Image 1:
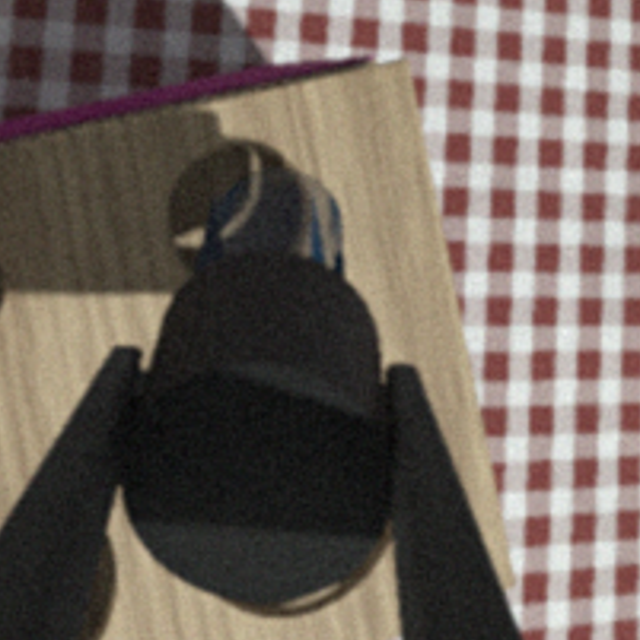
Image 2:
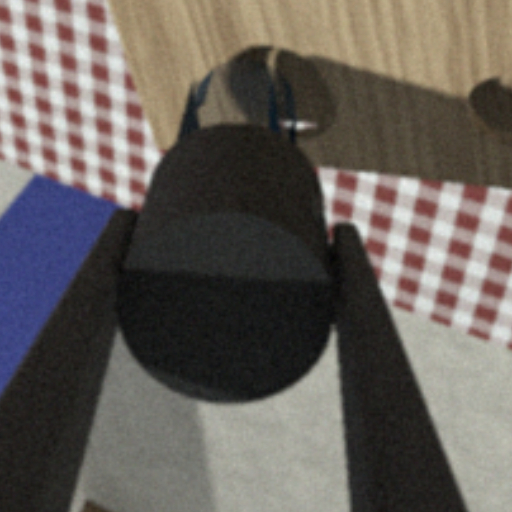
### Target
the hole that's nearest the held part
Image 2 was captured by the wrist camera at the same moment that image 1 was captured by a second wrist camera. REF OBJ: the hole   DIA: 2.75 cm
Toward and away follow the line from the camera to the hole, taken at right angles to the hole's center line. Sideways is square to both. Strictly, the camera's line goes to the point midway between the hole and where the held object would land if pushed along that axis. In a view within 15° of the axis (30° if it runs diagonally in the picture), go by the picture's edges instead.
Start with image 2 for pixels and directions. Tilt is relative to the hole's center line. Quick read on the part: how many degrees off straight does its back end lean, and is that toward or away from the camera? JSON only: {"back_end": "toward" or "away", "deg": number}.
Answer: {"back_end": "toward", "deg": 25}

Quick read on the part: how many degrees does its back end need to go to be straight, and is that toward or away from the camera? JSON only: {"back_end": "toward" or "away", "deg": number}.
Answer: {"back_end": "away", "deg": 25}

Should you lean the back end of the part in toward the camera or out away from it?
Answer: away

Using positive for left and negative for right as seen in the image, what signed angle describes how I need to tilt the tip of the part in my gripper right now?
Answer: -11°

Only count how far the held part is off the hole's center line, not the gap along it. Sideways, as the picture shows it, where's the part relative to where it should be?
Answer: Too far left

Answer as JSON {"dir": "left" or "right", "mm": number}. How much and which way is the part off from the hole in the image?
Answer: {"dir": "left", "mm": 6}
